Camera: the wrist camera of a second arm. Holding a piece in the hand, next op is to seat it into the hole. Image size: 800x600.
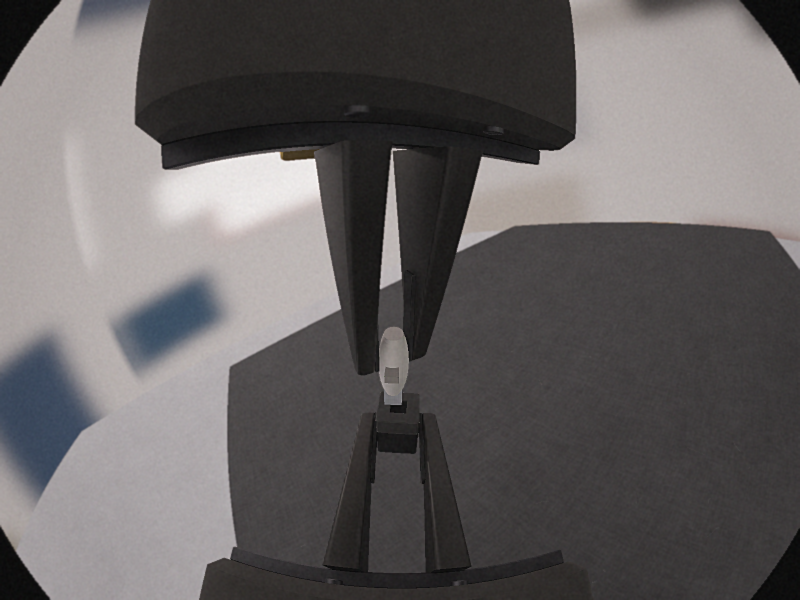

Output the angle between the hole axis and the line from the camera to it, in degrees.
42°
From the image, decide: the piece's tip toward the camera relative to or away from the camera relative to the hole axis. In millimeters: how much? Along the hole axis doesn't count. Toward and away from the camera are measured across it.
Toward, 3 mm
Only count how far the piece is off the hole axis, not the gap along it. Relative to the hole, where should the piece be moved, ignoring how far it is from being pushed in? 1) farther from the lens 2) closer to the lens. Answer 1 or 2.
1
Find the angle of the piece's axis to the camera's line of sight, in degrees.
43°
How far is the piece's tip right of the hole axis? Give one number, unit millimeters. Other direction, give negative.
-2
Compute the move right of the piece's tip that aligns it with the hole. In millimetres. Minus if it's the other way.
2
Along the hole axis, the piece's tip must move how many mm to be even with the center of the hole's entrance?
8 mm
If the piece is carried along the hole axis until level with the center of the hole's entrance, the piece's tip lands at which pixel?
[393, 412]
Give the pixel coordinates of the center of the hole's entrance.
[398, 406]
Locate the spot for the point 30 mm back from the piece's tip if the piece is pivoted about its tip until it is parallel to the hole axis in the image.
[393, 337]
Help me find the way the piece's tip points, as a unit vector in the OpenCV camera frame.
[-0.02, 0.88, 0.47]
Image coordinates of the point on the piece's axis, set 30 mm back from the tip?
[393, 337]
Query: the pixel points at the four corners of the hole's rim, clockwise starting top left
[391, 400], [407, 401], [406, 413], [389, 412]
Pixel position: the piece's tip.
[393, 399]
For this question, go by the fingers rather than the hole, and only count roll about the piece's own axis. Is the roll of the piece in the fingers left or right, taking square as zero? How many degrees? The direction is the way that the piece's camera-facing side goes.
Left, 30°
